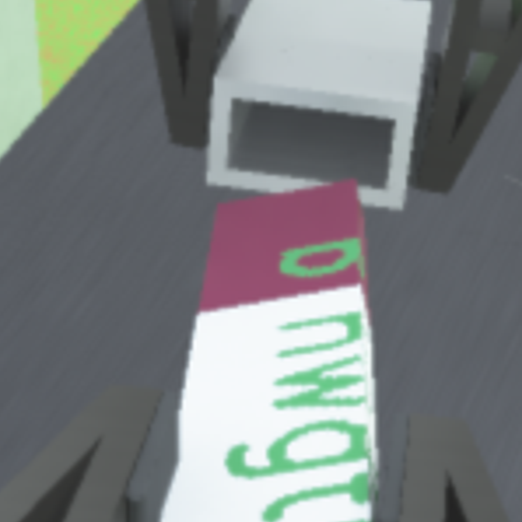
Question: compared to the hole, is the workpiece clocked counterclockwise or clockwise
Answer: counterclockwise
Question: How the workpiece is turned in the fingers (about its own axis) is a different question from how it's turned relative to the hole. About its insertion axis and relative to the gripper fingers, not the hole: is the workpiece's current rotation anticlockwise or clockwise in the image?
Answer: anticlockwise
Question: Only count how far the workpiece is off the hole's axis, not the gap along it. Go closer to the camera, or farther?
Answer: Closer.
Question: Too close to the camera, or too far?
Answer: Too far.
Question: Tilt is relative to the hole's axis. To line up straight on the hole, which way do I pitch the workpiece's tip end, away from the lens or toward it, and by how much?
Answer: Toward the lens, 4°
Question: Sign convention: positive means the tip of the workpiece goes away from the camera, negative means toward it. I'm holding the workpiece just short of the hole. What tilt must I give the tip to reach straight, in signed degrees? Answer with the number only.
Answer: -4
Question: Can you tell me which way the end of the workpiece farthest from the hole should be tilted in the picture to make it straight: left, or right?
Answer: Left
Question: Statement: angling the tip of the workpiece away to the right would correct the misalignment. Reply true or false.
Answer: true
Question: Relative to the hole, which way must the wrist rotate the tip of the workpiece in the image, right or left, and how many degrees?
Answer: Right, 5 degrees
